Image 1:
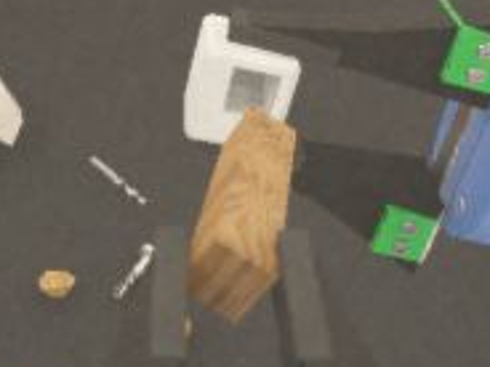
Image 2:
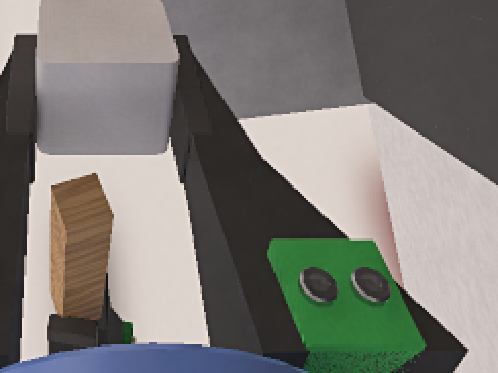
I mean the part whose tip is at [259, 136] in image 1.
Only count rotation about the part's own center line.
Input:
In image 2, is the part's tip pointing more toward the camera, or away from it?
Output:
toward
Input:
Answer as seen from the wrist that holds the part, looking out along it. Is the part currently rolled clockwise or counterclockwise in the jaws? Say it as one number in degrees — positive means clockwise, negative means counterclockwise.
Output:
30
